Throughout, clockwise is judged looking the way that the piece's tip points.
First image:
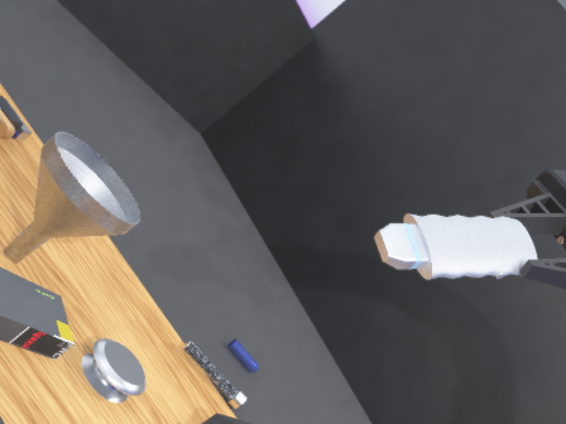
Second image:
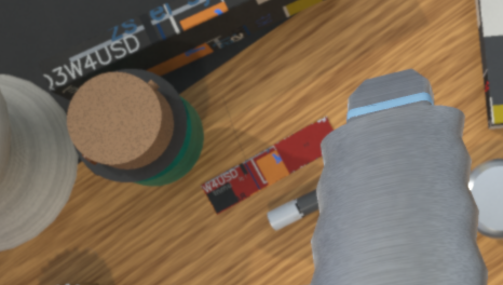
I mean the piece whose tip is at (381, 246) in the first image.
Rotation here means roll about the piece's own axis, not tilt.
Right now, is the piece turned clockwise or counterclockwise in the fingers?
Counterclockwise
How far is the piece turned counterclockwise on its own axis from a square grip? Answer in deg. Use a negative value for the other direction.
15.6
